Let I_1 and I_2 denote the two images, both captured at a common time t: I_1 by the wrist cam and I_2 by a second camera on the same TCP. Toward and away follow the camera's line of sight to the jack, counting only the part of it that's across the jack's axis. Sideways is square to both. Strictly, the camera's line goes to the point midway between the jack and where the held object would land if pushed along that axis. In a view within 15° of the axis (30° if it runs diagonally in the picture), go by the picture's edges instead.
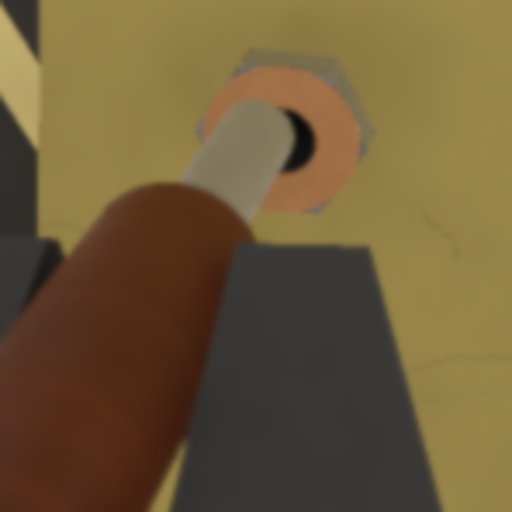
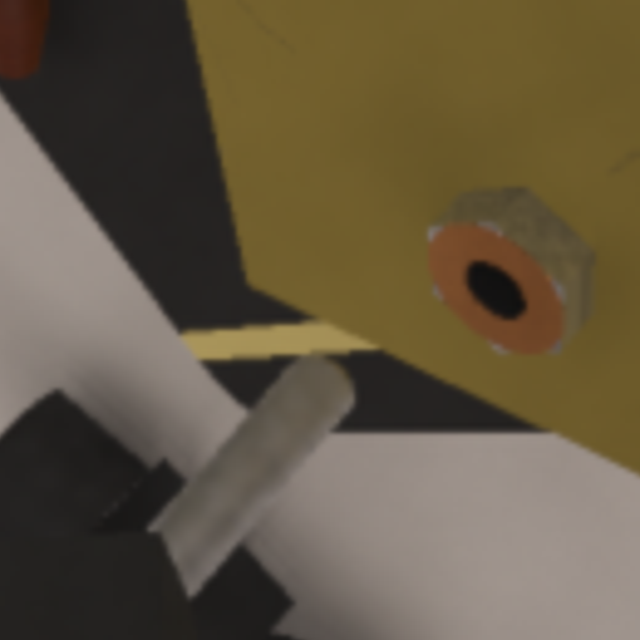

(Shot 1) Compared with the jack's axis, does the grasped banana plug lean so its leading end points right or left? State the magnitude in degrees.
Right, 1°
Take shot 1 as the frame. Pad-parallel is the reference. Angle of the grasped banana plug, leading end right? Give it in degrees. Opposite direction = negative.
2
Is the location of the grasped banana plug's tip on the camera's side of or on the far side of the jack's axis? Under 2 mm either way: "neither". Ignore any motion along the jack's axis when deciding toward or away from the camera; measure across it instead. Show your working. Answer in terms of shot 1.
Shot 1: leading end at (258, 131), jack at (281, 140)
Shot 2: leading end at (331, 374), jack at (495, 290)
Let g be the gap along the axis, d the offset away from shot 1's camera, and s the offset to the right in shot 1
s ≈ -1.4 mm
In shot 1 it looks 0.1 mm out along the axis: 0.37 g + 0.93 d + 0.02 s = 0.1
In shot 2 it looks 9.5 mm out along the axis: 0.82 g - 0.06 d - 0.57 s = 9.5
Solving: g = 10.3 mm, d = -4.0 mm
=> Camera's side
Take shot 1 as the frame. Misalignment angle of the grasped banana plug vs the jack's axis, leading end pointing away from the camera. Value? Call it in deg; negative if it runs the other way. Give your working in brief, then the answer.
If it were straight, the grasped banana plug would be seen about 22° from end-on
It's seen about 23° from end-on
Its back end leans 23 - 22 = 1° away from the camera, so its leading end points towards the camera
=> -1
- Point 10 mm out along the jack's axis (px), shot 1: (251, 199)
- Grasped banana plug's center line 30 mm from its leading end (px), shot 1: (98, 386)
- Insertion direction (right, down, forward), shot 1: [0.01, -0.38, 0.93]
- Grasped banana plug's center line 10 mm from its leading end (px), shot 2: (222, 501)
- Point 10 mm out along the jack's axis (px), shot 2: (397, 404)
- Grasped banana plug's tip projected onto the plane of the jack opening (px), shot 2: (435, 259)
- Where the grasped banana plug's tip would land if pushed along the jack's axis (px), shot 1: (289, 75)
